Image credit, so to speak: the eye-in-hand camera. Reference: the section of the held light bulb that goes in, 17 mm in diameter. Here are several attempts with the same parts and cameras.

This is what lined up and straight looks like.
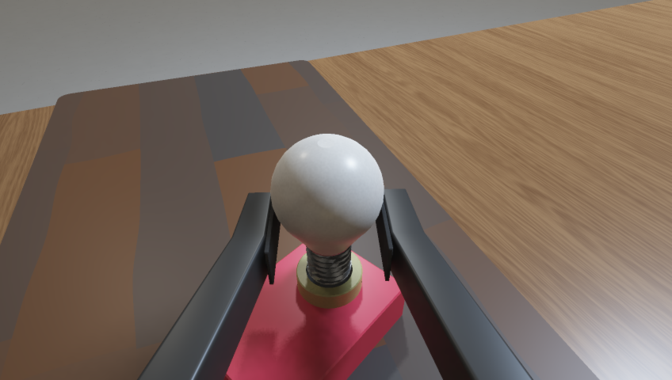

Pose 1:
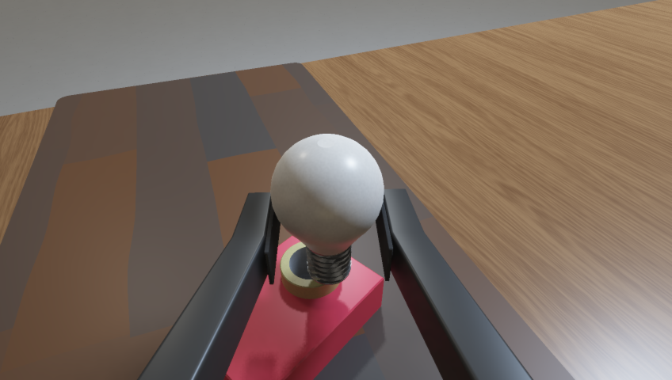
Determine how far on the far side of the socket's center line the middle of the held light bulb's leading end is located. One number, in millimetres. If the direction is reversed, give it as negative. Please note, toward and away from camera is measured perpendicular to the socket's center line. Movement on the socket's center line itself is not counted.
-8.7

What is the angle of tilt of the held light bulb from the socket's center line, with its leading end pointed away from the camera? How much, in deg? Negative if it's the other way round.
0

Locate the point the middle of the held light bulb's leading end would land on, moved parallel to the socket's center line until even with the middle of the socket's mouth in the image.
[329, 278]

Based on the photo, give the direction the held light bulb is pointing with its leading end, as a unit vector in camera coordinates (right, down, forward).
[0.01, 0.79, 0.62]

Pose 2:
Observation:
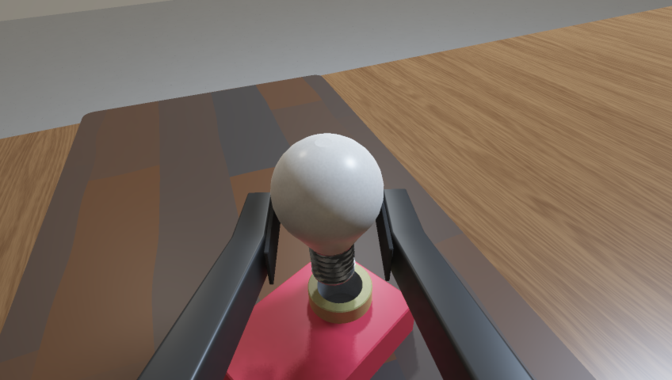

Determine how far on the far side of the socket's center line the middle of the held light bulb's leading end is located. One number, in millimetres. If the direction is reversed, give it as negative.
0.9

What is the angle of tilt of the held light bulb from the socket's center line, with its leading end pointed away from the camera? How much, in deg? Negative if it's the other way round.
1

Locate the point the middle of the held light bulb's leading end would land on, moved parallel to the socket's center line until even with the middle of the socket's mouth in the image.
[334, 282]

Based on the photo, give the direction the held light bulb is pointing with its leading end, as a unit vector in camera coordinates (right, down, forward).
[0.05, 0.79, 0.61]
